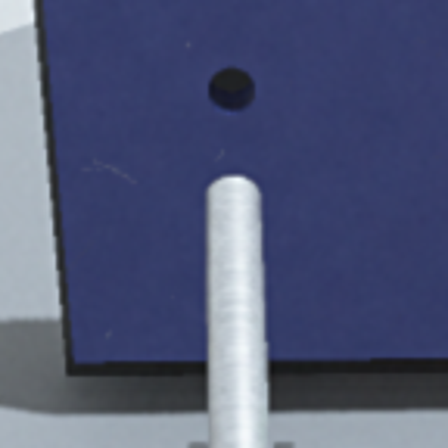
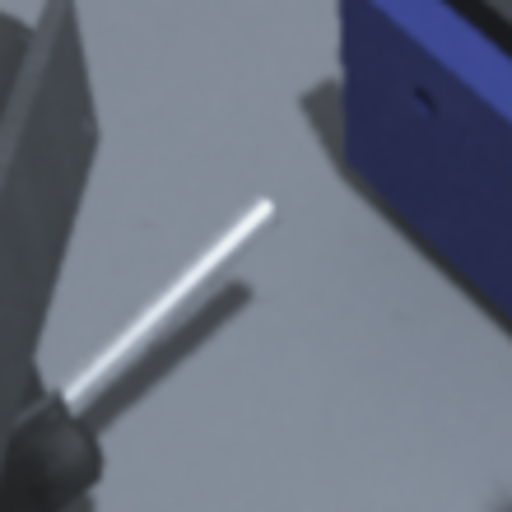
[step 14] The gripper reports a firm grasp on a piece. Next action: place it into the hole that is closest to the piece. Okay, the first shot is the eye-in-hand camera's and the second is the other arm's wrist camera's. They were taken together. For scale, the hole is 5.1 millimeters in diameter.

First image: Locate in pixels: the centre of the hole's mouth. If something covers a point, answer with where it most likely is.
[231, 91]

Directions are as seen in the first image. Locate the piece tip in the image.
[232, 193]

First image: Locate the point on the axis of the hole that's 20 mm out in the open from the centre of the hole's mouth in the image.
[232, 163]

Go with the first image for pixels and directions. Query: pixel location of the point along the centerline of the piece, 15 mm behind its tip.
[235, 313]

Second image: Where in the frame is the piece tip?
[271, 204]

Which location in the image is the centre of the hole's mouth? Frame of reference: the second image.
[424, 102]

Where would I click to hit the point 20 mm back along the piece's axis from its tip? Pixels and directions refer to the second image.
[162, 308]

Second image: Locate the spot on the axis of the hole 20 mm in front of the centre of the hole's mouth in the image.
[314, 175]

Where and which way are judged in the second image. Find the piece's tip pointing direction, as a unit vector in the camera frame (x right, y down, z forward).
[0.70, -0.69, 0.18]

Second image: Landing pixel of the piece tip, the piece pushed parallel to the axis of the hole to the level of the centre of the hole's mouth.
[424, 102]

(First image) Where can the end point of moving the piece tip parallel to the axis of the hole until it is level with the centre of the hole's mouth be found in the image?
[231, 90]

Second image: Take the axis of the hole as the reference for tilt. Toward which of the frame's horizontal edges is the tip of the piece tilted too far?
Toward the top edge

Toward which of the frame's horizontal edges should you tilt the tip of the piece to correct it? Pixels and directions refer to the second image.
Toward the bottom edge

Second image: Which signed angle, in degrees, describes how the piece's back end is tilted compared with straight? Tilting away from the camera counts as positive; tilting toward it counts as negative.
+16°

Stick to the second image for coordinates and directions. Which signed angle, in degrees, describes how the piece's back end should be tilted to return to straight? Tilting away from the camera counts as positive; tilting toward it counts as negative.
-16°
